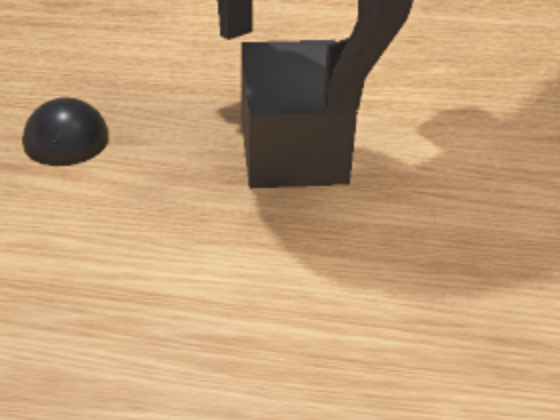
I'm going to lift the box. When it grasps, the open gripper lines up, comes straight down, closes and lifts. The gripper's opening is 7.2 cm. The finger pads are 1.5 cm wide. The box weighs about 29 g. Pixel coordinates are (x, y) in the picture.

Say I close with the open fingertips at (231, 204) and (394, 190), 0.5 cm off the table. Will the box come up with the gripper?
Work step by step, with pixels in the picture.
Way in: clear.
Between the pads: nothing. They close 0.5 cm to the side of it.
Answer: No
